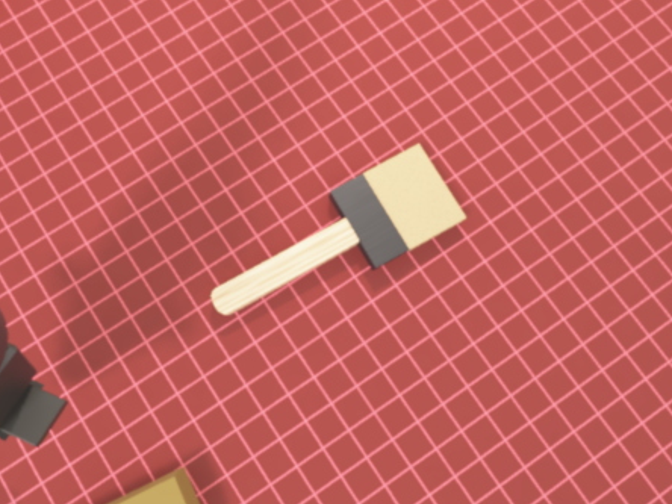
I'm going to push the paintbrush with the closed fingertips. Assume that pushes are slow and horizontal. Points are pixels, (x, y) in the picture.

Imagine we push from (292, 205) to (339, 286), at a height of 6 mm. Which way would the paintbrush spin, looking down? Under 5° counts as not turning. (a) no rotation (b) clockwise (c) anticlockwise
c
